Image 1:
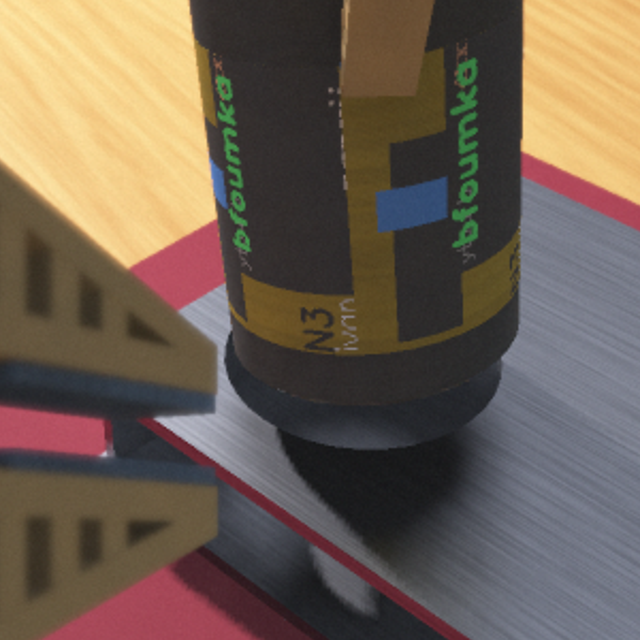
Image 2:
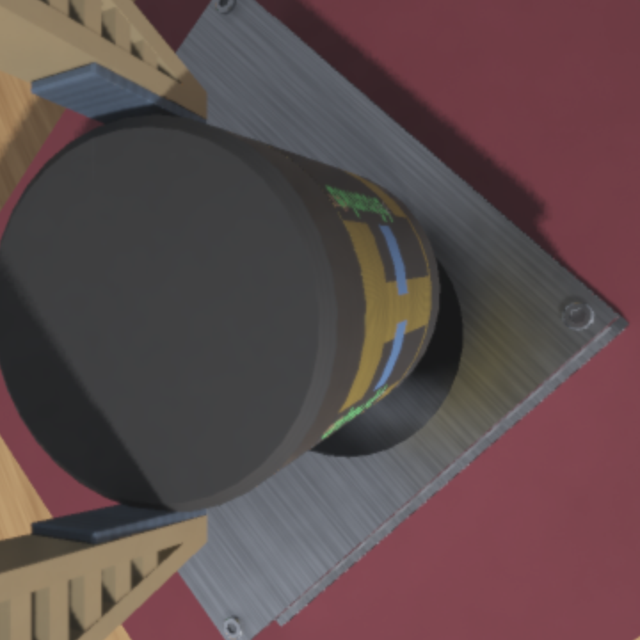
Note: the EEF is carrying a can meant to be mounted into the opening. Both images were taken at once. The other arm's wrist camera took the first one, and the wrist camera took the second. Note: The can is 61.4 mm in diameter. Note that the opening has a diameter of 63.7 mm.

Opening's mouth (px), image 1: (362, 356)
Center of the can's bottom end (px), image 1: (374, 333)
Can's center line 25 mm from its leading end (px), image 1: (367, 228)
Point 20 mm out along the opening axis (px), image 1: (368, 284)
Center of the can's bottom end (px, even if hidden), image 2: (314, 295)
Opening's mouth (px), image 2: (340, 338)
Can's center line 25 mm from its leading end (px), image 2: (280, 300)
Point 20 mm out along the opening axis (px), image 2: (308, 334)
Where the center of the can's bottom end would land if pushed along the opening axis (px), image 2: (337, 300)
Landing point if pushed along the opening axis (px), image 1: (369, 384)
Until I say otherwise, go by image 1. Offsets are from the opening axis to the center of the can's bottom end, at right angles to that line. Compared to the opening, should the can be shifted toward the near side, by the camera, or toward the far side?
Toward the far side, 10.1 mm.
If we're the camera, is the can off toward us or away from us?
toward us
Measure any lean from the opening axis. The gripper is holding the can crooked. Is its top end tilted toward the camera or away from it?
away
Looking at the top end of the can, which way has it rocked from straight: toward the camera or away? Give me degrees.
Away from the camera, 7°
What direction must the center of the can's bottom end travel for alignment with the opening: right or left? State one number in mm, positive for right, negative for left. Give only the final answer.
-2.3
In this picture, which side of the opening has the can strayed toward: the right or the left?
It has strayed toward the right.
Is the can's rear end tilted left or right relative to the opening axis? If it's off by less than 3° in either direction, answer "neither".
Left
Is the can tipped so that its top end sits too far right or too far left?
left
